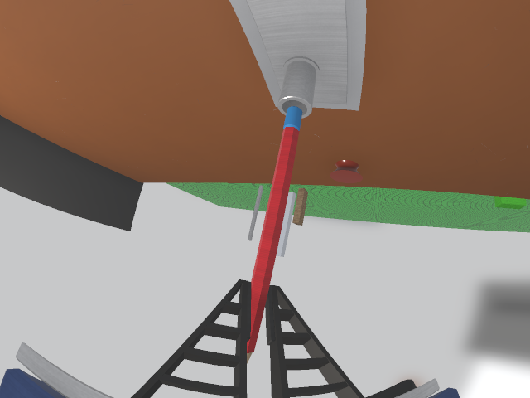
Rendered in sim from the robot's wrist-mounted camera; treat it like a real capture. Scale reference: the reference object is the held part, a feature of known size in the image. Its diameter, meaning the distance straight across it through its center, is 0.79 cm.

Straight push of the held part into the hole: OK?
Yes. It's lined up and straight, so guide it straight in.
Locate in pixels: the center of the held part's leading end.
[294, 109]
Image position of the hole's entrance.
[294, 108]
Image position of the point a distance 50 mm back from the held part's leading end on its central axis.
[276, 205]
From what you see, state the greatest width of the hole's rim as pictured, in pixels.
25 px
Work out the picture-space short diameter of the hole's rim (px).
16 px
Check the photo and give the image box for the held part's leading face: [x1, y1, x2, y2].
[289, 106, 300, 113]
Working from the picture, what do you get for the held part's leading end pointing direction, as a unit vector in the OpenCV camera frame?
[0.21, -0.95, 0.23]
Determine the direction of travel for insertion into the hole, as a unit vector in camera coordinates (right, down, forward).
[0.21, -0.95, 0.22]
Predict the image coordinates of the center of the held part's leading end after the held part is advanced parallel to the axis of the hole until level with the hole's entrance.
[295, 107]
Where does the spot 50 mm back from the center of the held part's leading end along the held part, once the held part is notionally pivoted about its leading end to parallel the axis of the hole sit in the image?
[276, 205]
